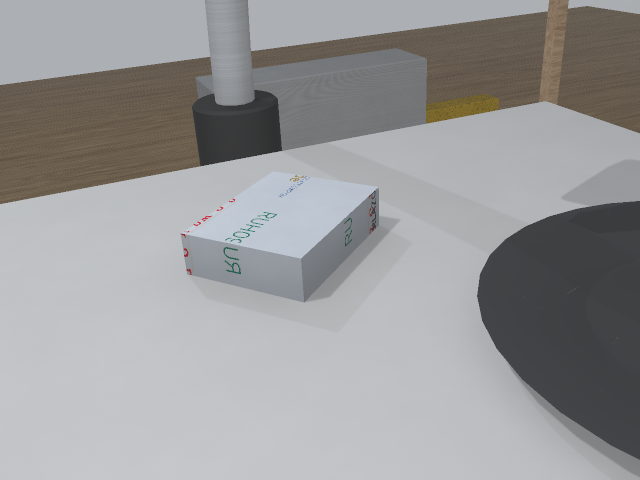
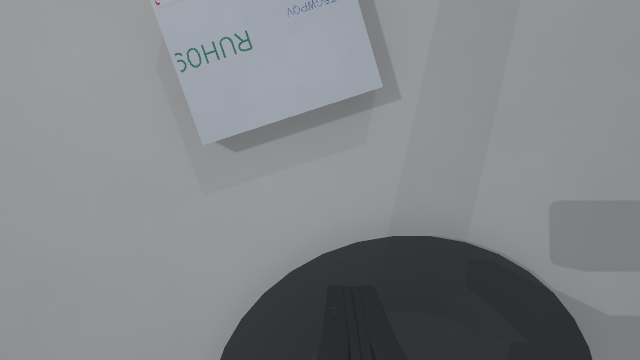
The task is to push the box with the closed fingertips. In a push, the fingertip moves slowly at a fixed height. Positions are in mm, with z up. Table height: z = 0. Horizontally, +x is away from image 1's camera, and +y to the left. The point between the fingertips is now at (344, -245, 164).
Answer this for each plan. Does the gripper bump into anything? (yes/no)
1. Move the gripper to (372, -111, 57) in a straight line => no
